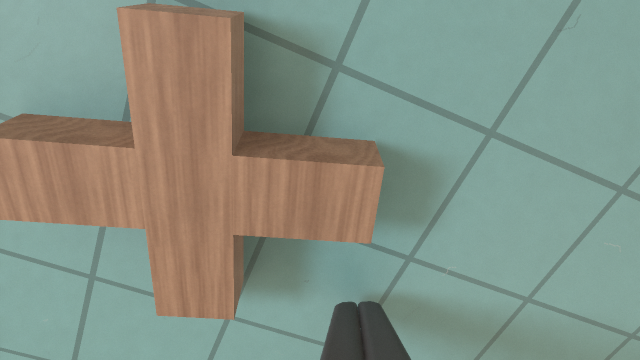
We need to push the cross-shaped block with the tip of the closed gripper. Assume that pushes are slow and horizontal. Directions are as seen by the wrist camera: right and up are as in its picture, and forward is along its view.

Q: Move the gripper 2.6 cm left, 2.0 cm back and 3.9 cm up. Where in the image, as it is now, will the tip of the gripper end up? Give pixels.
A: (253, 171)

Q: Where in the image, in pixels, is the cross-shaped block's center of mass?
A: (196, 178)

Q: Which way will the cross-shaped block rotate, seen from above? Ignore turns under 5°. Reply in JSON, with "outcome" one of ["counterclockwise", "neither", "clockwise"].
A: {"outcome": "counterclockwise"}
